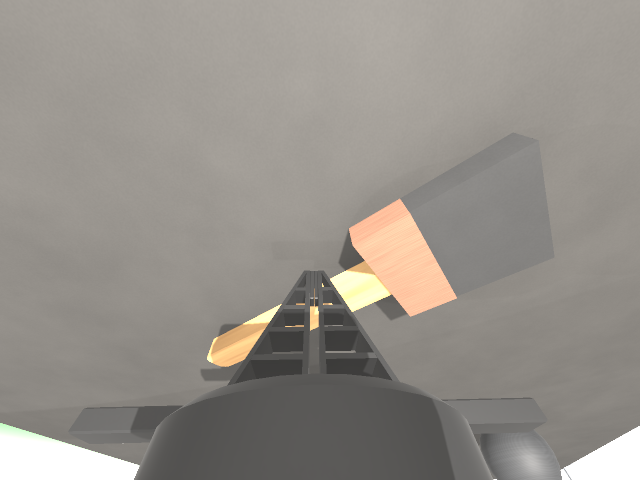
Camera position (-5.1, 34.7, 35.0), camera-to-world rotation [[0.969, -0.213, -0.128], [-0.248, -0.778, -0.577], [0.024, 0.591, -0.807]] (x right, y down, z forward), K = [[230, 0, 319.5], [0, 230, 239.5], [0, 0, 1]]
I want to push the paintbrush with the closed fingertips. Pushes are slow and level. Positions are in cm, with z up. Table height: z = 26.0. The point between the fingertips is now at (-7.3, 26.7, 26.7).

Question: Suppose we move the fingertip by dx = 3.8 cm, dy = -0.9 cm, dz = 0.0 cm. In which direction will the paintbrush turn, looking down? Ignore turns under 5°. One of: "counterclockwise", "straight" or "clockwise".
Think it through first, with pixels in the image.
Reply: The push goes from (313, 274) to (391, 272).
In the image, it goes mostly right.
The center of mass is at (380, 276).
The push's line passes through the center of mass.
Pushing right, through the center of mass, slides it with almost no turn.
Answer: straight

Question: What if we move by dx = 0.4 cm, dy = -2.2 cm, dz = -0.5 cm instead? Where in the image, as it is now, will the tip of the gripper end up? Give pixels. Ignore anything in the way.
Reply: (330, 293)

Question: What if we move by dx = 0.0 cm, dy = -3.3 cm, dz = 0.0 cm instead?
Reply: (328, 313)

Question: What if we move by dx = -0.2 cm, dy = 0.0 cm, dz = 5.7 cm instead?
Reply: (308, 407)

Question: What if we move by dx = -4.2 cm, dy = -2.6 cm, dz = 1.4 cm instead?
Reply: (251, 341)
